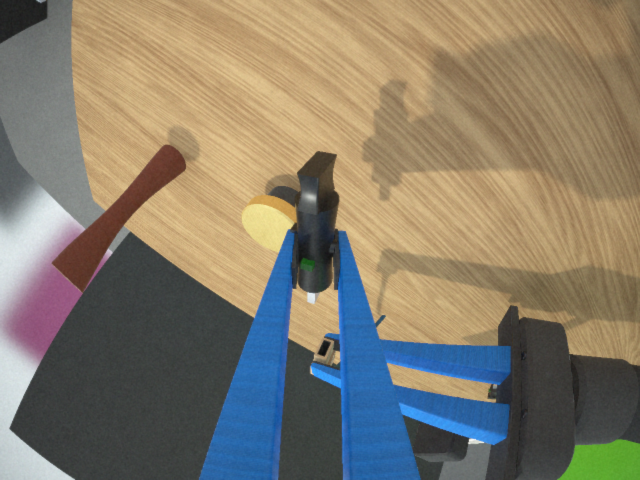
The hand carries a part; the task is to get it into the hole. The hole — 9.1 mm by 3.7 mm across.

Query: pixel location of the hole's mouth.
(324, 348)
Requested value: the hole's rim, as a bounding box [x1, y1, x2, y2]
[317, 340, 330, 356]
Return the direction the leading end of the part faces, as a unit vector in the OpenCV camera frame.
[-0.03, 0.76, 0.65]
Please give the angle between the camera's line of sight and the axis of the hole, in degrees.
28
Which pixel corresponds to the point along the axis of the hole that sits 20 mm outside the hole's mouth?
(325, 329)
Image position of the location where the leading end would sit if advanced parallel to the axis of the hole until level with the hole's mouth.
(313, 341)
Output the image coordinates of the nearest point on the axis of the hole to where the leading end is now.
(328, 303)
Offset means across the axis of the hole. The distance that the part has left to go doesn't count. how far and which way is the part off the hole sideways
6 mm left
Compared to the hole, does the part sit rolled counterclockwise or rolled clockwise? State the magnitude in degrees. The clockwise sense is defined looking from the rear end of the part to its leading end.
2° counterclockwise
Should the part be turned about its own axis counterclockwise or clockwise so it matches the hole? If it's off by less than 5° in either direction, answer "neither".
neither
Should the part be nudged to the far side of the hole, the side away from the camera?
No
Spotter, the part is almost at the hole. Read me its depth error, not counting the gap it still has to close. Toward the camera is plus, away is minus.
-4 mm
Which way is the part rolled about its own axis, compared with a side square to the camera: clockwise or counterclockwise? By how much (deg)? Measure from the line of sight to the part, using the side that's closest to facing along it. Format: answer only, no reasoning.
19° clockwise
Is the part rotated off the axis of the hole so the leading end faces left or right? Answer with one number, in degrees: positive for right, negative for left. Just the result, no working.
0
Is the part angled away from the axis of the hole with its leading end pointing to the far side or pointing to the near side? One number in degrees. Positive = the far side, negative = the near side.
0
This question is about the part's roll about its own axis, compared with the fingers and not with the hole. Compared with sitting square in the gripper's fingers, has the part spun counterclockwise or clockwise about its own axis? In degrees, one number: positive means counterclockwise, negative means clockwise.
-19
